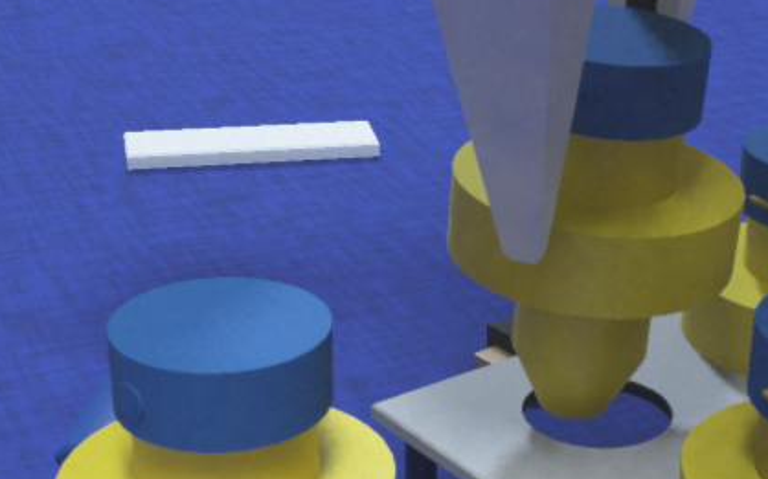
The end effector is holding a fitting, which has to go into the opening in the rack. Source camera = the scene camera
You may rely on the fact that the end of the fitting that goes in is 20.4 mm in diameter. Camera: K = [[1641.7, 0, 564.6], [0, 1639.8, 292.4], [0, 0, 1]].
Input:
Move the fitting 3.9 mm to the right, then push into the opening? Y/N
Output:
No. Swing the fitting's top 3 degrees to the left, pivoting on its lower end. Then make that move, and push it straight in.
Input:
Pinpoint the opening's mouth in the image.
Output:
x=597, y=410
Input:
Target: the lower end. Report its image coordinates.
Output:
x=572, y=401
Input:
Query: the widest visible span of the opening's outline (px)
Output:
151
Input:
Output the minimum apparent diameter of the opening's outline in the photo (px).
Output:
73
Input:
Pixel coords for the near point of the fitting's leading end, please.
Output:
x=571, y=419
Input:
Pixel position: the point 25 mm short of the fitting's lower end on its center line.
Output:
x=589, y=255
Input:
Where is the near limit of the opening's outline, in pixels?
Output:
x=595, y=448
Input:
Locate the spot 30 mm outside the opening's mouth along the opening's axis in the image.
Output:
x=608, y=230
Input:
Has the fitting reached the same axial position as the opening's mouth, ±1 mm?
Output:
Yes
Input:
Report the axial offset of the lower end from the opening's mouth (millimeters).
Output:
0.9
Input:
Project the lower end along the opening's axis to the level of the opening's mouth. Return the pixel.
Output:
x=572, y=406
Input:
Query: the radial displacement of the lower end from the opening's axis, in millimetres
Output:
4.0
